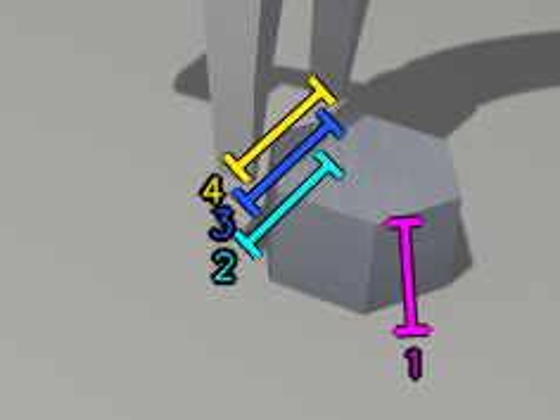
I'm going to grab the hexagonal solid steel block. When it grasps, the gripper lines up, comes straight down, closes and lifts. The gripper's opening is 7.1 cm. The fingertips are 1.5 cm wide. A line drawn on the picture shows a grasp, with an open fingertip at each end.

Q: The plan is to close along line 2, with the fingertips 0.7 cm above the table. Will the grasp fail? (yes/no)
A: yes
